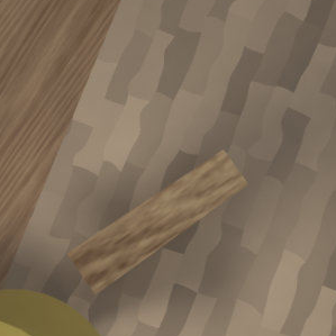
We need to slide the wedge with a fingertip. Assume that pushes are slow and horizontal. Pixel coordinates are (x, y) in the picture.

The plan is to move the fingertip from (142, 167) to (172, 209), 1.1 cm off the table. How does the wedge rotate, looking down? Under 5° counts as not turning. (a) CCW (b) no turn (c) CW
c
